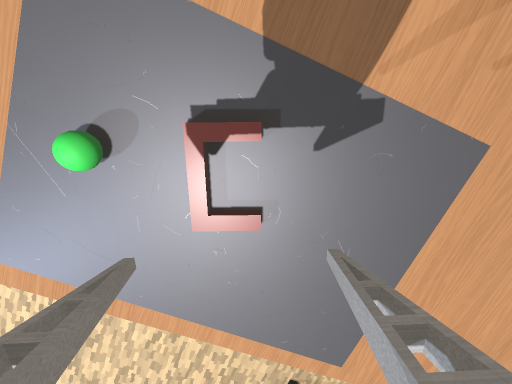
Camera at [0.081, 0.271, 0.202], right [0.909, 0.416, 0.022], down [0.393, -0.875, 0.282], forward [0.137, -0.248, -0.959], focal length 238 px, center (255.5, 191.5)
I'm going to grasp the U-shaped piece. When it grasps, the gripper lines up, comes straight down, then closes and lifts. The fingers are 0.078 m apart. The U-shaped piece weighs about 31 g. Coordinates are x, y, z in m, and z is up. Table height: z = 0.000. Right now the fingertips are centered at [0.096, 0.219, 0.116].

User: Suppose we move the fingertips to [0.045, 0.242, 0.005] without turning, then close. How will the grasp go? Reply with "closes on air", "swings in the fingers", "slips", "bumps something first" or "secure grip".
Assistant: bumps something first

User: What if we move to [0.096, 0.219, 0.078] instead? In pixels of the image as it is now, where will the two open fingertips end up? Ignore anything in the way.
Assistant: [167, 224] and [305, 218]

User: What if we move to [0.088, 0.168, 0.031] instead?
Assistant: [156, 250] and [254, 246]

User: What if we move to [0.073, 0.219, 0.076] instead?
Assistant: [129, 206] and [269, 201]

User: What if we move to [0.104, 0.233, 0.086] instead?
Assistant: [186, 213] and [336, 207]

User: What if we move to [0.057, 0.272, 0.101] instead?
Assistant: [97, 97] and [295, 89]

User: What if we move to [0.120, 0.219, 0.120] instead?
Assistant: [191, 290] and [383, 281]

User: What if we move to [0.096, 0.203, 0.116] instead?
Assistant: [124, 293] and [308, 285]

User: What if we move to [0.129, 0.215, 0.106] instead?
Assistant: [212, 283] and [377, 275]
